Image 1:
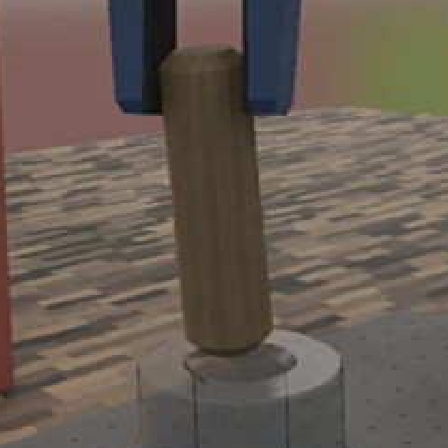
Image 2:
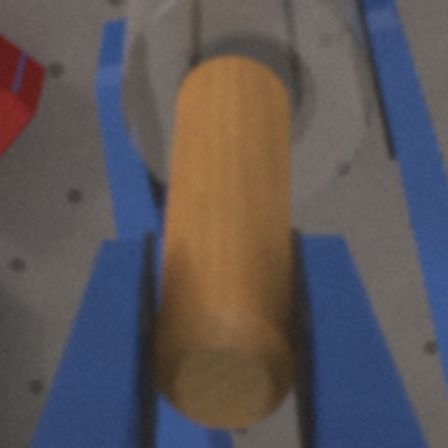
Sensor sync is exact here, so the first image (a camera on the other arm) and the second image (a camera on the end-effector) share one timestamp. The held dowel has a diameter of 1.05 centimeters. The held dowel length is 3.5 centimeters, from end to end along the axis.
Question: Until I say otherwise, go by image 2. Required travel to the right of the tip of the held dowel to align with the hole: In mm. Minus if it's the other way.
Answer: +1.3
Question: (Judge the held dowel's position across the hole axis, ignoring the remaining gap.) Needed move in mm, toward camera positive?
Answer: -1.1 mm
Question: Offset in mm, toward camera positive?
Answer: 1.1 mm
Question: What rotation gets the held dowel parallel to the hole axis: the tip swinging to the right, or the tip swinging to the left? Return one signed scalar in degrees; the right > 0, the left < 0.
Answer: -3
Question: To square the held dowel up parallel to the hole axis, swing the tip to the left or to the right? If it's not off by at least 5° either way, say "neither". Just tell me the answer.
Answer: neither
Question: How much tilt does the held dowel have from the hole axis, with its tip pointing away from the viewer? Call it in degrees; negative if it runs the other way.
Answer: -5
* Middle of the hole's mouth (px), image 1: (239, 360)
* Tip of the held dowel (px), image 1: (230, 344)
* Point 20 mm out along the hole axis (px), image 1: (234, 189)
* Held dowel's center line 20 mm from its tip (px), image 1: (214, 179)
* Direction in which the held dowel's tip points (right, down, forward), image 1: [0.09, 0.99, 0.08]
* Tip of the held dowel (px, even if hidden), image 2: (233, 95)
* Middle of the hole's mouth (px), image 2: (246, 98)
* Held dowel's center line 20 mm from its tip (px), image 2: (228, 241)
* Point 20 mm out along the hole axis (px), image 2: (254, 222)
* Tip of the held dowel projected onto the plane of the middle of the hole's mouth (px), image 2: (233, 87)
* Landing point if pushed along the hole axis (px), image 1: (230, 356)
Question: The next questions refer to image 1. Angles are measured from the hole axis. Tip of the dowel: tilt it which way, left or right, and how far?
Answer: 4° to the left
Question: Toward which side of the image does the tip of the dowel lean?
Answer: Right
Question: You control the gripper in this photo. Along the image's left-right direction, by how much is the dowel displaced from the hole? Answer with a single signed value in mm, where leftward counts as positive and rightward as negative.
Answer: +1.1 mm
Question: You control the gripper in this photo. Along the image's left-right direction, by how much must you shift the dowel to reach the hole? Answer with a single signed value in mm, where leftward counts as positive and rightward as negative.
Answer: -1.1 mm
